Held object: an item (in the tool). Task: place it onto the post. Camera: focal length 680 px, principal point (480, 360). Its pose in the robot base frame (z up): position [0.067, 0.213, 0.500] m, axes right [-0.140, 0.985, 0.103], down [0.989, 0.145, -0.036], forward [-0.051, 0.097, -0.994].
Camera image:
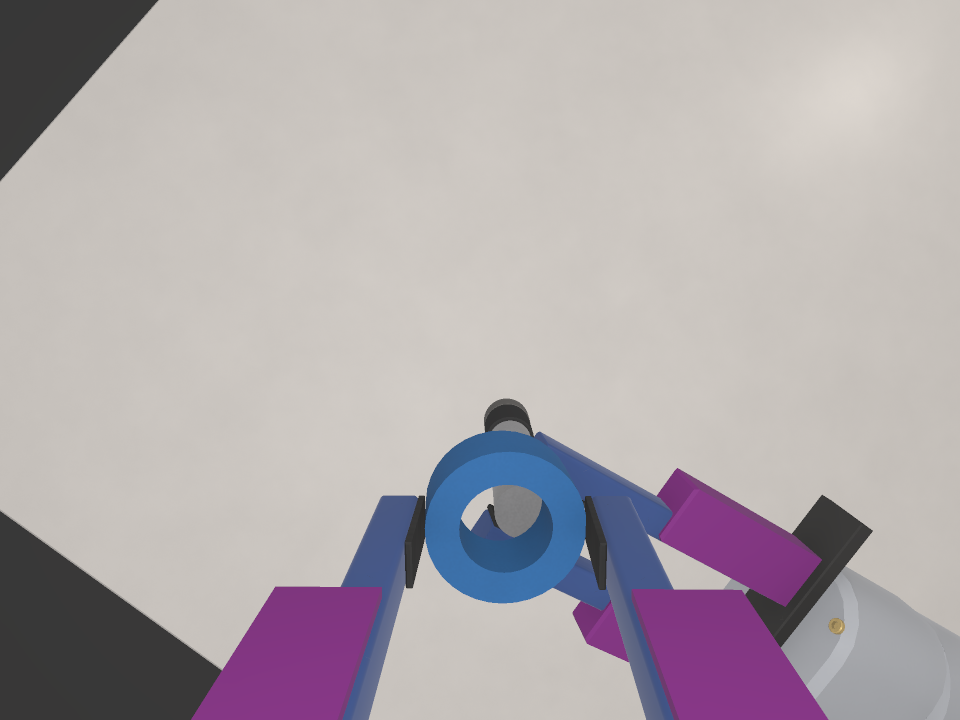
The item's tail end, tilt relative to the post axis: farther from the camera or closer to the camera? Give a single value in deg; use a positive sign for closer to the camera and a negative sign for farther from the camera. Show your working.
If it were straight, the item would be seen about 22° from end-on
It's seen about 23° from end-on
Its tail end leans 23 - 22 = 1° farther from the camera, so its leading end points closer to the camera
Final answer: -1
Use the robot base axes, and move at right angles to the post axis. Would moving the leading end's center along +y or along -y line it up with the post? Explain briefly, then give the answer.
Move right ≈ 6.1 mm, along [-0.27, 0.95, 0.12]
Move farther from the camera ≈ 5.6 mm, along [0.93, 0.29, -0.20]
y: 6.1 × 0.95 + 5.6 × 0.29 = 7.4 mm
Final answer: +y
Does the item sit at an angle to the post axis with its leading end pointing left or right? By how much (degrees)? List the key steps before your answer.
Leading end at (499, 500)
10 mm back along its center line: (503, 515)
If it were straight, that would be at (501, 515)
The difference has a component of 1.9 px right
At about 3.73 px/mm, that's 1.9 / 3.73 = 0.5 mm
Its tail end leans asin(0.5 / 10) = 3° that way, so its leading end points left
Final answer: 3 degrees left
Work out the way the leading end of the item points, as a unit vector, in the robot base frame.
[-0.23, 0.00, -0.97]
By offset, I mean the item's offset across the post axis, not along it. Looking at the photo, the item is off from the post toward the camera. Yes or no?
Yes
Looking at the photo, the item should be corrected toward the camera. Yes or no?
No
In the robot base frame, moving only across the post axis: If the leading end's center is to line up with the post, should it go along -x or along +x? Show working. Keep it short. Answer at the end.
Move right ≈ 6.1 mm, along [-0.27, 0.95, 0.12]
Move farther from the camera ≈ 5.6 mm, along [0.93, 0.29, -0.20]
x: 6.1 × -0.27 + 5.6 × 0.93 = 3.6 mm
Final answer: +x
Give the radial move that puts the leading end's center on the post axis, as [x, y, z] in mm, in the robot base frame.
[3.6, 7.4, -0.4]
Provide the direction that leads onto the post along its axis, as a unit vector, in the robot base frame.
[-0.23, 0.06, -0.97]
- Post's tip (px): (522, 512)
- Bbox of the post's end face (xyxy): [494, 485, 550, 538]
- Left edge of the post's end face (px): (494, 516)
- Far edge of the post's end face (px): (526, 538)
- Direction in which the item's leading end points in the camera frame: [-0.06, -0.19, 0.98]
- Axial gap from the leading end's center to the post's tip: 3.1 mm
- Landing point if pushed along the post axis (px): (499, 496)
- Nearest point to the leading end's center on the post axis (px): (523, 516)
